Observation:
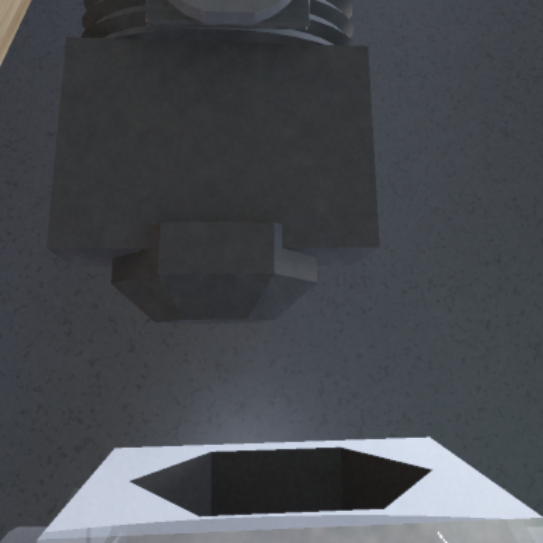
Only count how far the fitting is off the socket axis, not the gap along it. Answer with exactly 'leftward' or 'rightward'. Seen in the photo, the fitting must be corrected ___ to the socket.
rightward
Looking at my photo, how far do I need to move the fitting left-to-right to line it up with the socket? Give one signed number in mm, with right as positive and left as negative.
+8 mm
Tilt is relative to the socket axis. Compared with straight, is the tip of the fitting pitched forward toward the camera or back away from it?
The tip is pitched forward toward the camera.
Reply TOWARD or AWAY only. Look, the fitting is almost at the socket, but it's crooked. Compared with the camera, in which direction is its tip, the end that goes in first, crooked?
TOWARD
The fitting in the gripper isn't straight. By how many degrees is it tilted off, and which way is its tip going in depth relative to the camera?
4°, tip toward the camera
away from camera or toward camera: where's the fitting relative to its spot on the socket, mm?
away from camera, 17 mm
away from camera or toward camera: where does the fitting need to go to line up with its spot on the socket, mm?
toward camera, 17 mm
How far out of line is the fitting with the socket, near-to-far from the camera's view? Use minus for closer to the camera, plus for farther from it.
+17 mm
